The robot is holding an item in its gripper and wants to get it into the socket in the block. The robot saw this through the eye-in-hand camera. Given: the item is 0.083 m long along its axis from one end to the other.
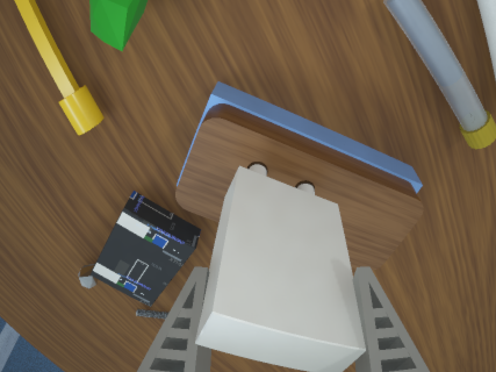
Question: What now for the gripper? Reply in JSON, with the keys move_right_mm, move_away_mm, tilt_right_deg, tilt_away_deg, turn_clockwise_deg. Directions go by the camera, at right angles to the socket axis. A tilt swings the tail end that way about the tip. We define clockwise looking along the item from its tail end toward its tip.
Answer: {"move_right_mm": -0.1, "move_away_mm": -0.1, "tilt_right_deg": 0, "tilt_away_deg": 0, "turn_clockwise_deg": 0}

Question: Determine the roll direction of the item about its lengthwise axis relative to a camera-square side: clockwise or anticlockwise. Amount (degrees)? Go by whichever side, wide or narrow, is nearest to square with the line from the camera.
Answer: clockwise, 24.6 deg

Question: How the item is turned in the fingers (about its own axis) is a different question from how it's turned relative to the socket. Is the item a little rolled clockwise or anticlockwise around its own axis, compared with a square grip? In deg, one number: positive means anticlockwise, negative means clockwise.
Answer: -24.7

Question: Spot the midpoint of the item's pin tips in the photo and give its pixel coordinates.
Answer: [281, 181]

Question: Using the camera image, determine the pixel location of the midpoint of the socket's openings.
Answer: [281, 180]

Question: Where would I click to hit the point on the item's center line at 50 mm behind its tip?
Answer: [281, 263]

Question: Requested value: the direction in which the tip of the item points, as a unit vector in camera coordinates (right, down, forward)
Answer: [-0.03, -0.45, 0.89]

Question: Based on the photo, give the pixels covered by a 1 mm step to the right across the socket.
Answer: 2.3

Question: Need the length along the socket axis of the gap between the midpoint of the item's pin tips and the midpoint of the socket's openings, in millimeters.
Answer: 0.9 mm

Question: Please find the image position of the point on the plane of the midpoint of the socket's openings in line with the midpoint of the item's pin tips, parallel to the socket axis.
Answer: [281, 180]
